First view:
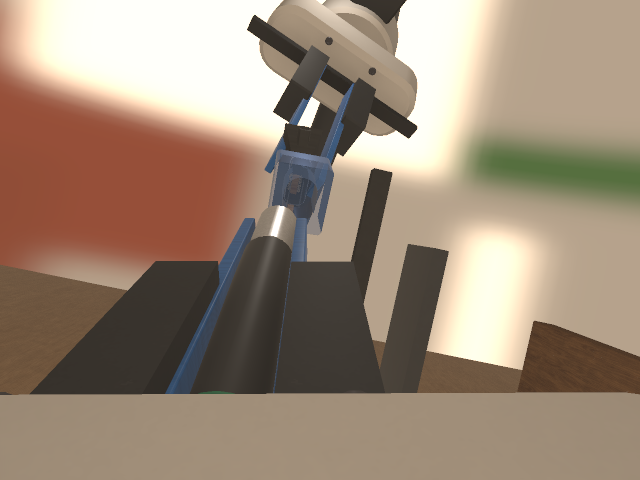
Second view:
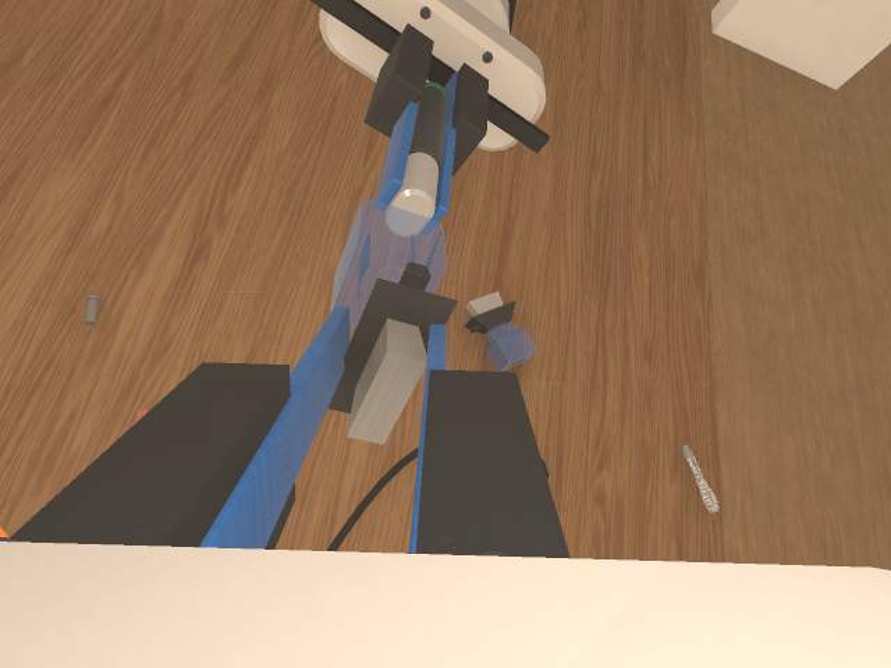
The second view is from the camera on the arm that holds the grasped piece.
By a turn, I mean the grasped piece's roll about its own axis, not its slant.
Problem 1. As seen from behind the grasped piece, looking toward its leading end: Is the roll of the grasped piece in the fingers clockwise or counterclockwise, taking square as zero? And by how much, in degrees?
21° clockwise

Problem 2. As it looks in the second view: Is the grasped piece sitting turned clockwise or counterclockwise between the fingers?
clockwise

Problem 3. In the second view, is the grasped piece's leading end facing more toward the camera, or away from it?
away
